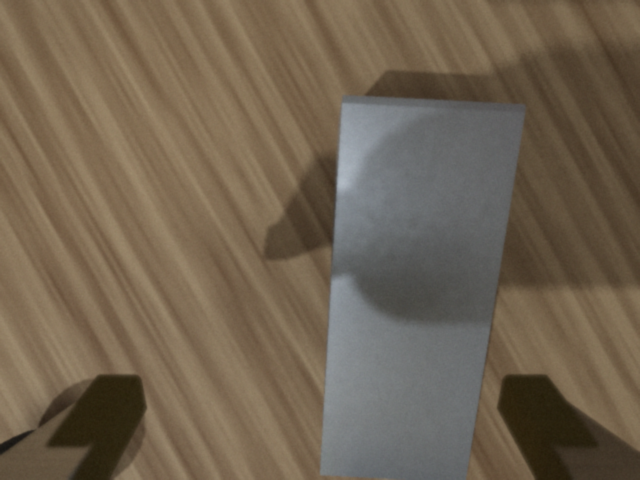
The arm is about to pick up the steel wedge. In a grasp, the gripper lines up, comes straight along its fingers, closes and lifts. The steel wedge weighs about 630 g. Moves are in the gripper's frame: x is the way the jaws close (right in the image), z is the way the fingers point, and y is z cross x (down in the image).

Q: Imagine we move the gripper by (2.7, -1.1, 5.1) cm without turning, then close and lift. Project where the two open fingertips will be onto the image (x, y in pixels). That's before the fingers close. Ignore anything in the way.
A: (293, 248) and (525, 248)

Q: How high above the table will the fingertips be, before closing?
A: 0.6 cm

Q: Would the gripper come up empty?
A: No
